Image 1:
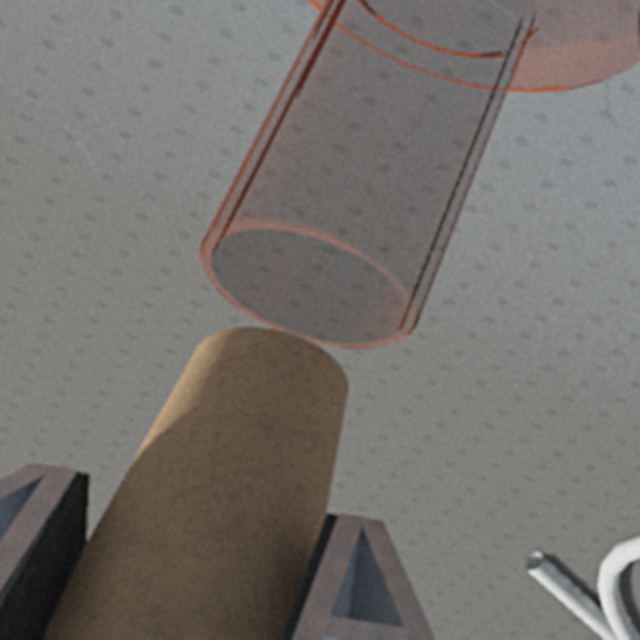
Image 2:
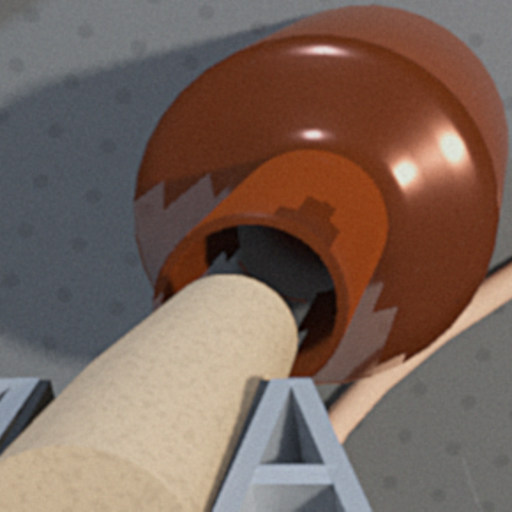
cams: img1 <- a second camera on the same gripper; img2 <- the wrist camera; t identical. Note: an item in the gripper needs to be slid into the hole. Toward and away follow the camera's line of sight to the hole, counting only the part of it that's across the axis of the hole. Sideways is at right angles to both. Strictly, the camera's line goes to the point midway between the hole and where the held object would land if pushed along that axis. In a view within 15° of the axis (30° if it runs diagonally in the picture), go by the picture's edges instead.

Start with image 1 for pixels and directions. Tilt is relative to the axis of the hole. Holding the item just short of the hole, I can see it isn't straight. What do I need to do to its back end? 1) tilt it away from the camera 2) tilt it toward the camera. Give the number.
1
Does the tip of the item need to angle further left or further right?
Further right
